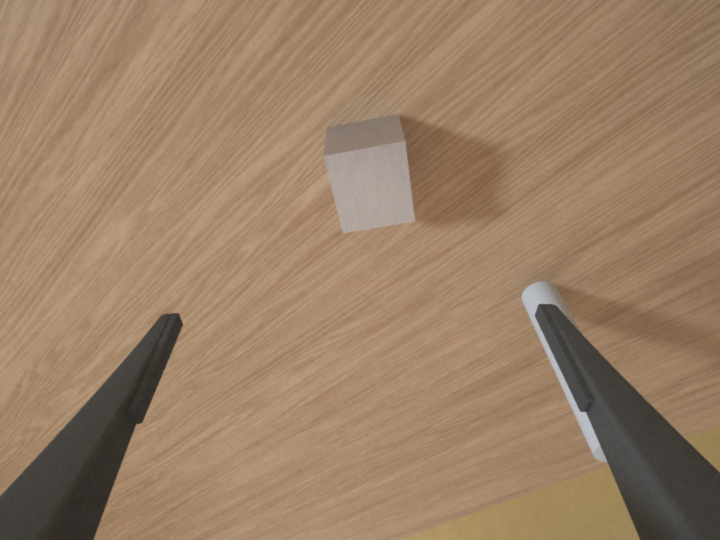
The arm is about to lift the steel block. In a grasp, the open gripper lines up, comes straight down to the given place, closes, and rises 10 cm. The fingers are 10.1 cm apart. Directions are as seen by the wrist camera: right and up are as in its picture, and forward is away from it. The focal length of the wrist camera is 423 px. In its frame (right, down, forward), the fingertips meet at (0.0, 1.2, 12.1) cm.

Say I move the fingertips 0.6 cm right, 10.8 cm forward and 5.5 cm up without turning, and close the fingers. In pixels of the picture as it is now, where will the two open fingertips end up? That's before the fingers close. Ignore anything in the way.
(277, 192) and (464, 188)

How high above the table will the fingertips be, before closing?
2.2 cm

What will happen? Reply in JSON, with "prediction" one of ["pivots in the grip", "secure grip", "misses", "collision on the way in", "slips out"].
{"prediction": "secure grip"}

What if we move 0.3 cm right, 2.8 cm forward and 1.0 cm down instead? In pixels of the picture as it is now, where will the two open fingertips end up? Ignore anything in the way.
(223, 336) and (511, 329)

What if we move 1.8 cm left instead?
(116, 318) and (471, 309)

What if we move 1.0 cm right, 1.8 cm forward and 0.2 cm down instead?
(234, 316) and (542, 308)

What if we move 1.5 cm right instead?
(235, 318) and (590, 309)
